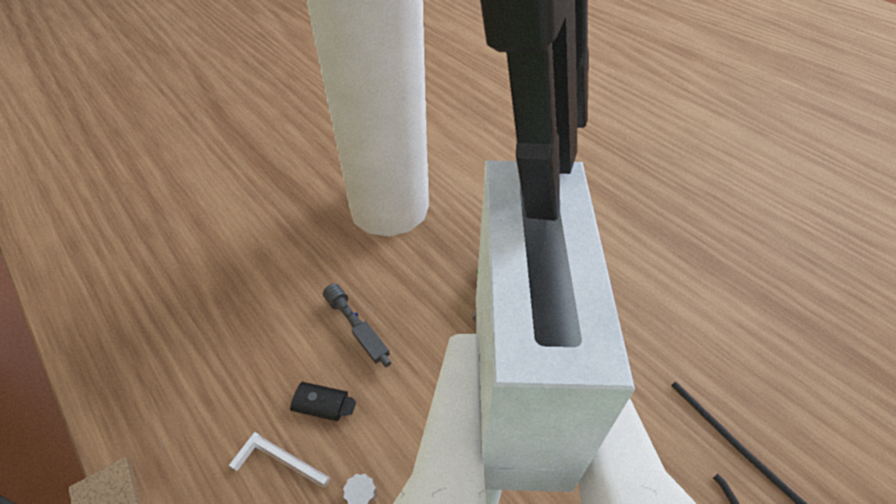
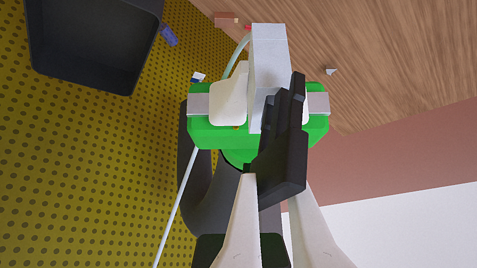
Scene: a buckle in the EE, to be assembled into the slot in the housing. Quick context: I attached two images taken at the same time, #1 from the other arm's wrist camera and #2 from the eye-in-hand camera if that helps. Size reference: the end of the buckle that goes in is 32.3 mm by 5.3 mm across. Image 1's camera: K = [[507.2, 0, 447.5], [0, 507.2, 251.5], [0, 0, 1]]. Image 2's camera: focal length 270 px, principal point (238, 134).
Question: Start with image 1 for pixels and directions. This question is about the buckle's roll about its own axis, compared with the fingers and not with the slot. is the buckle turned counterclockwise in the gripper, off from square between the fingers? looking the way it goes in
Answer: no
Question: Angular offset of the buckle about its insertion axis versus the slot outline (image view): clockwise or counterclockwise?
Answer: clockwise
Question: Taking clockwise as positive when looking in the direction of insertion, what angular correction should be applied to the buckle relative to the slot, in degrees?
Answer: -18°
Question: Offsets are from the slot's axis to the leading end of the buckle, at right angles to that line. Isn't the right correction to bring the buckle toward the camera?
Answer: Yes
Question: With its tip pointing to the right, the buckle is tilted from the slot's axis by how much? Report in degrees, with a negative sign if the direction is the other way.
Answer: 12
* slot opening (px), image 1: (546, 251)
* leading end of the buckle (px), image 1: (559, 163)
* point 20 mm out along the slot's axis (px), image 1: (570, 145)
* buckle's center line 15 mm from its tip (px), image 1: (555, 87)
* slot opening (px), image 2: (268, 114)
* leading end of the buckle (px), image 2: (283, 92)
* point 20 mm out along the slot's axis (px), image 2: (271, 148)
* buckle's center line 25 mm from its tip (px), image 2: (277, 138)
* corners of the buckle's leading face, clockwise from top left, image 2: (294, 70), (305, 75), (274, 110), (264, 106)
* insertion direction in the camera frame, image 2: [-0.02, -0.88, 0.47]
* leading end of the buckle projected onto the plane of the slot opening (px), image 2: (283, 90)
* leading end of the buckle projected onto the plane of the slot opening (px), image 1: (558, 168)
